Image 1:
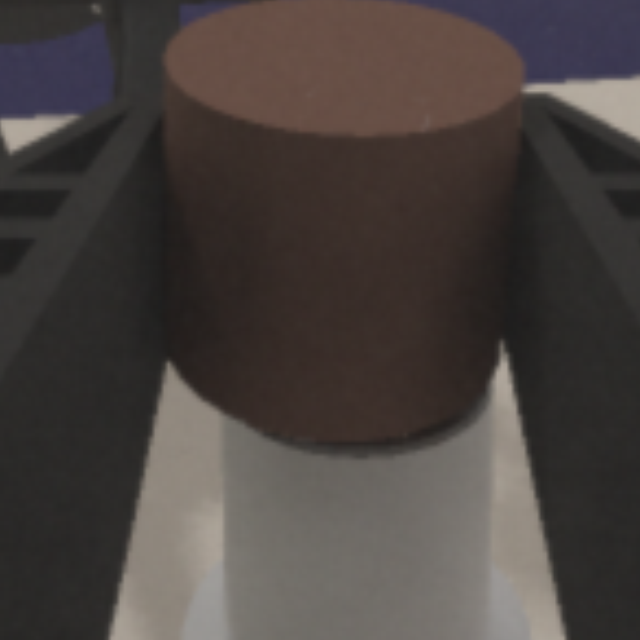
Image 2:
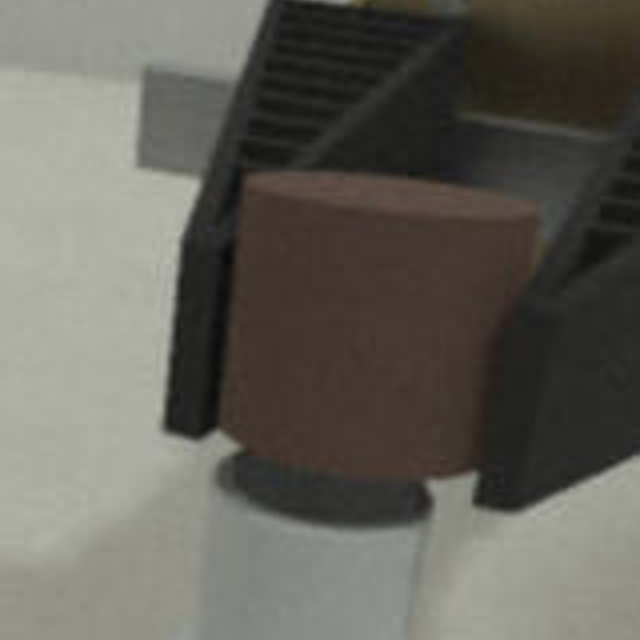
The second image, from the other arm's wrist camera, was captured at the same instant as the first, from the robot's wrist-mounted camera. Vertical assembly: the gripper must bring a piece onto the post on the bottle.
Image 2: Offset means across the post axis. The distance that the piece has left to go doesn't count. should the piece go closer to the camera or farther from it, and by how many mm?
closer to the camera, 1.4 mm
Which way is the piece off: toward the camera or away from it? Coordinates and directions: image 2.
Away from the camera, 1.4 mm.
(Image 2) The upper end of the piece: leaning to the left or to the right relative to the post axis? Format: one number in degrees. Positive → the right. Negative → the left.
-1.0
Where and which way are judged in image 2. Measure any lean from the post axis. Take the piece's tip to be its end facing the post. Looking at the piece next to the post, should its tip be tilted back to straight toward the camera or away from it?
Its tip should be tilted back away from the camera.
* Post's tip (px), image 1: x=357, y=369
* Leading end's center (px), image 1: x=332, y=328
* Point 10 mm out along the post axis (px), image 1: x=357, y=244
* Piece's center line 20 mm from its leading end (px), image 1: x=343, y=75
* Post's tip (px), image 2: x=322, y=484
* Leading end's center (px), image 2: x=354, y=438
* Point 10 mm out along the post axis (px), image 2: x=339, y=380
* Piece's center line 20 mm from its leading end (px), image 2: x=388, y=210
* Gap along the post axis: 4.3 mm
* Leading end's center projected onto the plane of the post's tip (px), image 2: x=347, y=482
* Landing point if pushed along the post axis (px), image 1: x=332, y=382
